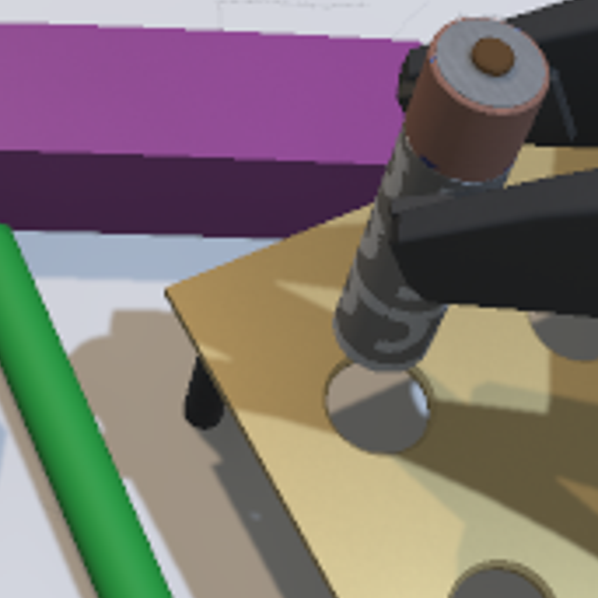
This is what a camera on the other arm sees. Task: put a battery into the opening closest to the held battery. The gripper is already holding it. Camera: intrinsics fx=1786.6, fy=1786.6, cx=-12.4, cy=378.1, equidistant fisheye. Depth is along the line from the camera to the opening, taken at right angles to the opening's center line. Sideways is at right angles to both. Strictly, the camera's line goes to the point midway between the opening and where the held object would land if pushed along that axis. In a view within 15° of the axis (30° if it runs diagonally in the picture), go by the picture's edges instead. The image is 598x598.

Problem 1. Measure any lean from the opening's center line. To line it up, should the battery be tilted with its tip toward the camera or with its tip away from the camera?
Tilt it 3° with its tip away from the camera.
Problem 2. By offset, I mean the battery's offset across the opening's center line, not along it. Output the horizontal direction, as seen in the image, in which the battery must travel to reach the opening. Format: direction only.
right
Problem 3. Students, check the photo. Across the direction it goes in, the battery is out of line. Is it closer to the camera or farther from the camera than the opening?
Farther
